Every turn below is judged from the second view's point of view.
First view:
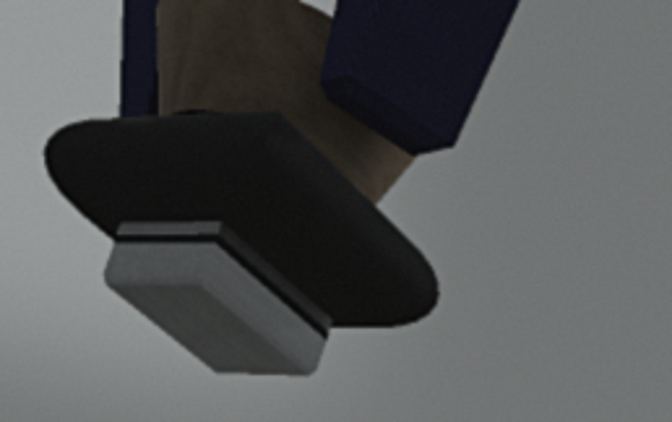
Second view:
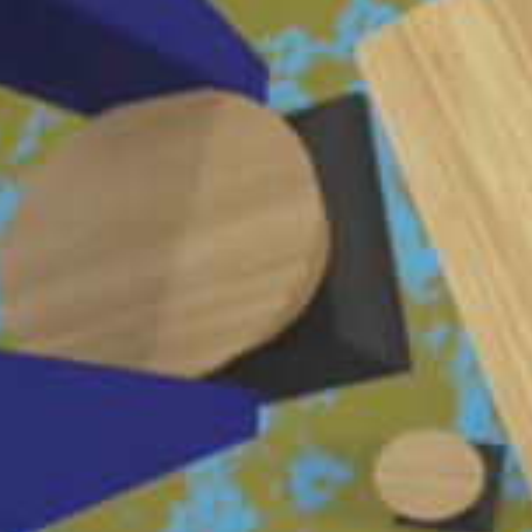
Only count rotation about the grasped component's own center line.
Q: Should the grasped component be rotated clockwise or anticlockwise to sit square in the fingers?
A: Clockwise
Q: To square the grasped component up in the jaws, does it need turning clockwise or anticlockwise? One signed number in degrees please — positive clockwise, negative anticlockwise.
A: 10
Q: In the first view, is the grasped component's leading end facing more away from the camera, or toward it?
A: Toward
